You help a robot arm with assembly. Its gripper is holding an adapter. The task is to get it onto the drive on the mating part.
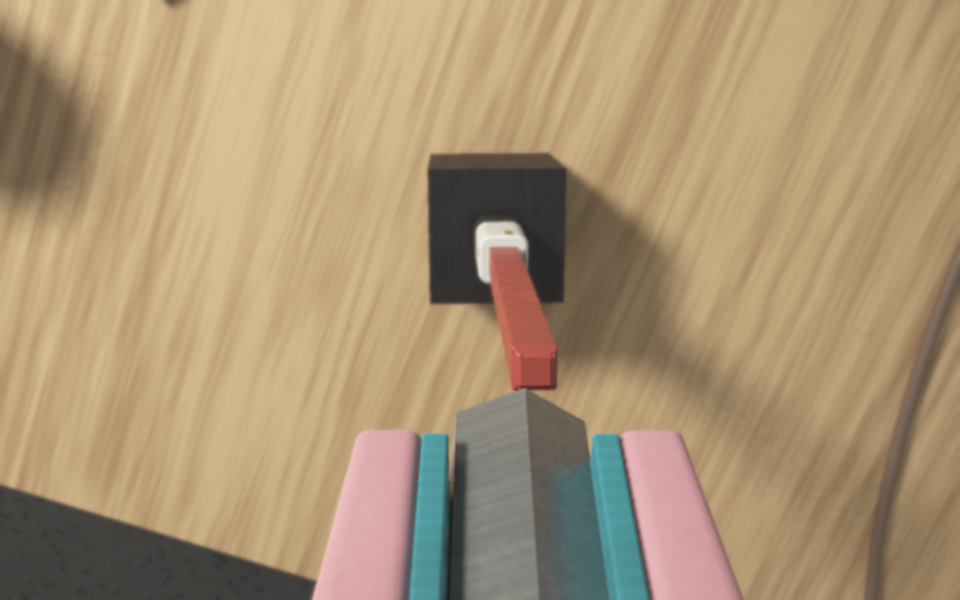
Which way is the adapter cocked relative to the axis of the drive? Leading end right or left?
Right
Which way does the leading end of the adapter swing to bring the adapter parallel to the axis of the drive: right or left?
Left
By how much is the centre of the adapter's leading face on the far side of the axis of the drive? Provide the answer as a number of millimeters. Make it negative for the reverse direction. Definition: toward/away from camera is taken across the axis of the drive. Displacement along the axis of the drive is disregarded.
-6
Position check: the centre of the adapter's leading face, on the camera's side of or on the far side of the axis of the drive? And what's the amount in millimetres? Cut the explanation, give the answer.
6 mm to the camera's side
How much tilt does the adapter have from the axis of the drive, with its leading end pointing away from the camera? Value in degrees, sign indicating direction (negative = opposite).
-18
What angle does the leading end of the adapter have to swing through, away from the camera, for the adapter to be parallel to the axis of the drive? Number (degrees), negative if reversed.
18
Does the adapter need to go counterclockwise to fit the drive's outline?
No
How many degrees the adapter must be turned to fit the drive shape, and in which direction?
25° clockwise
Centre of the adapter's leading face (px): (516,442)
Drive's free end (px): (535,371)
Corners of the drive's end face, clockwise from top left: (516,353), (554,352), (554,389), (516,389)
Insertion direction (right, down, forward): [-0.03, -0.25, 0.97]
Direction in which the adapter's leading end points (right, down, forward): [0.00, -0.55, 0.83]
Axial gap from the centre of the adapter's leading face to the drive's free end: 36 mm
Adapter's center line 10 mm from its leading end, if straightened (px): (525,489)
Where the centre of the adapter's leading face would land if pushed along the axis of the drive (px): (497,336)
